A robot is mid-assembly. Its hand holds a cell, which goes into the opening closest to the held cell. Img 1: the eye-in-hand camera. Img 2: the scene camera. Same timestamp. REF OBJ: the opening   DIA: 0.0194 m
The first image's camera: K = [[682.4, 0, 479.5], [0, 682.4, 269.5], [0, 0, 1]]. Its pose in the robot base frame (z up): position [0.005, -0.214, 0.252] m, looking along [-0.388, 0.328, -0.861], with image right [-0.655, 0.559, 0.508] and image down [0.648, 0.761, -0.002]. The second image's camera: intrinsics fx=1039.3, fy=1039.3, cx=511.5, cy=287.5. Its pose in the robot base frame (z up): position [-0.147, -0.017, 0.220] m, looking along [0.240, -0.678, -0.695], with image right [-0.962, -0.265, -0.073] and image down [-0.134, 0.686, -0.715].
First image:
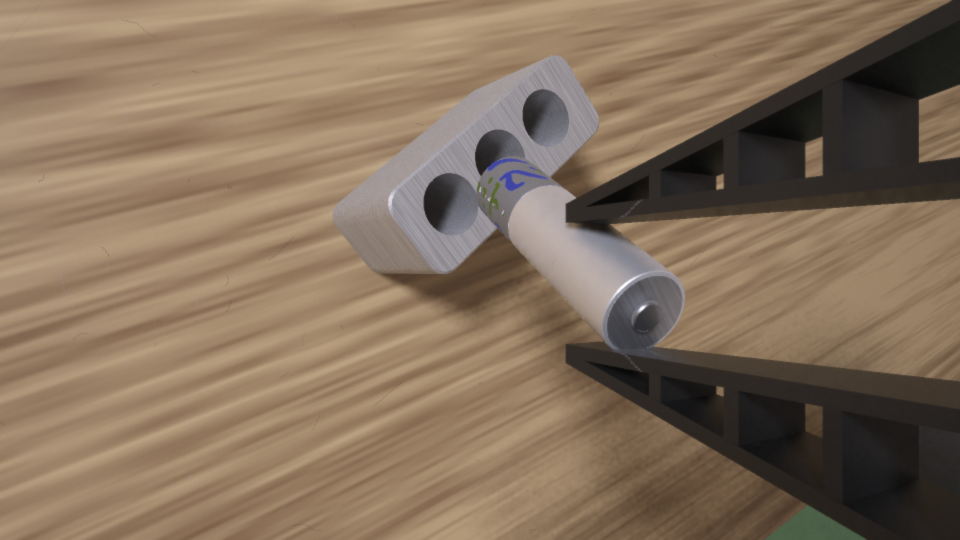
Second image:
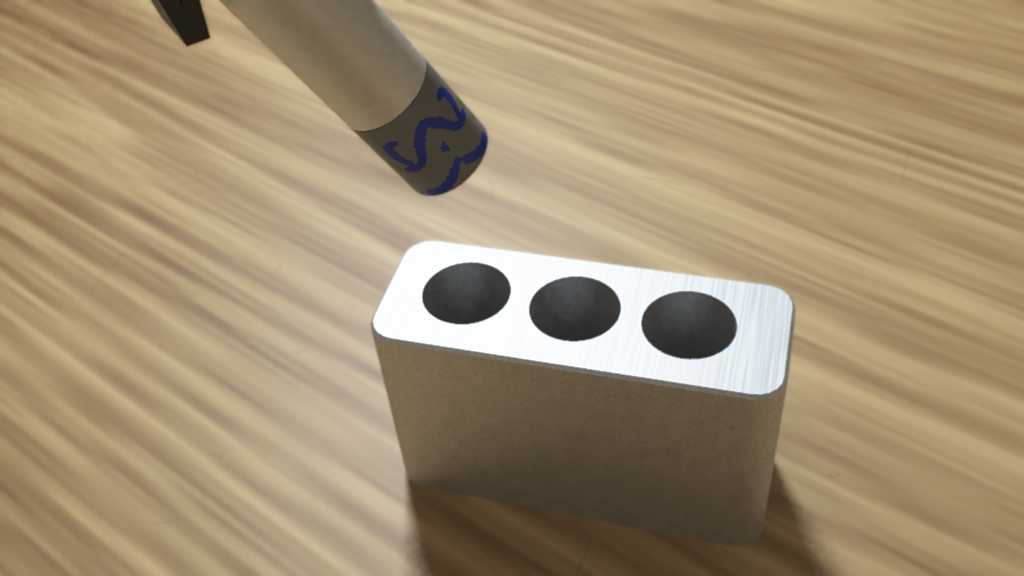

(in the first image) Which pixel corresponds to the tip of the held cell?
[507, 188]
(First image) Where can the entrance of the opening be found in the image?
[451, 204]
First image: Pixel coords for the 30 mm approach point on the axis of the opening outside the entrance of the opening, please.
[503, 194]
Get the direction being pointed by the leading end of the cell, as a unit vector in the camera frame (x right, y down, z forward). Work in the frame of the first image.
[-0.36, -0.46, 0.81]
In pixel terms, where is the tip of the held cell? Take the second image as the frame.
[448, 157]
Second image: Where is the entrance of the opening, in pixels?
[466, 292]
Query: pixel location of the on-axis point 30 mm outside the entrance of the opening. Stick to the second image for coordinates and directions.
[450, 182]
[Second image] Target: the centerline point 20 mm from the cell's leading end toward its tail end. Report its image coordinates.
[387, 93]
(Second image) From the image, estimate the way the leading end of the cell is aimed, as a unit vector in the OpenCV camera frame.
[0.50, 0.48, 0.72]
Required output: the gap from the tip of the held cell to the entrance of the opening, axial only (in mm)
34.6
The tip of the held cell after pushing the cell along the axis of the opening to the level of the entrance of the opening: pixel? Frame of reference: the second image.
[467, 286]
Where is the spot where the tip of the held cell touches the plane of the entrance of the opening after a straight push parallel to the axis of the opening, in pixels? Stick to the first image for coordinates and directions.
[447, 200]
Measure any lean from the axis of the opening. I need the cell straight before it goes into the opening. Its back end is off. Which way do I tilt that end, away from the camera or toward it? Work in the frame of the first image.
Away from the camera.
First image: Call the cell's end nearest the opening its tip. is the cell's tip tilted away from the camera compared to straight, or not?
yes
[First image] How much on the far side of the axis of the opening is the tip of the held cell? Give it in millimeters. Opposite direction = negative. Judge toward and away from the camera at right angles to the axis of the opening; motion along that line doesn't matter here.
-1.2
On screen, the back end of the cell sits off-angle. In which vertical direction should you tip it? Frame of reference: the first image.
Up
